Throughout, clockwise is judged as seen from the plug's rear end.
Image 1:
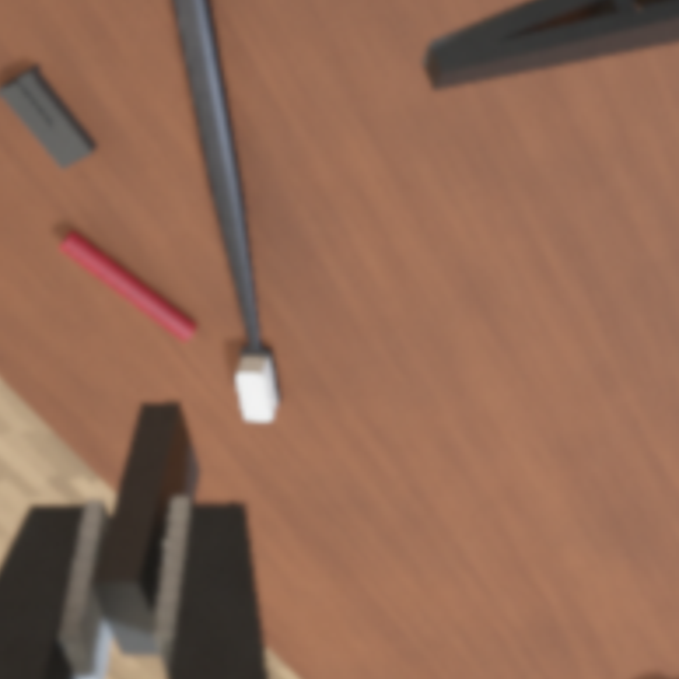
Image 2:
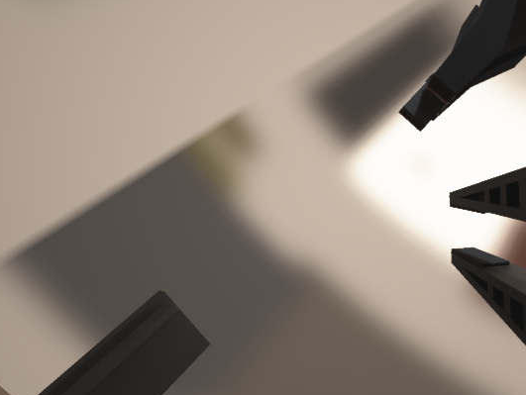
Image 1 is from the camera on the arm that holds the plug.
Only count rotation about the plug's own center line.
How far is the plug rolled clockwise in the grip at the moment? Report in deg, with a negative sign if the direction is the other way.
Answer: -4.7
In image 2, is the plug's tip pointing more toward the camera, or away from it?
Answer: Toward
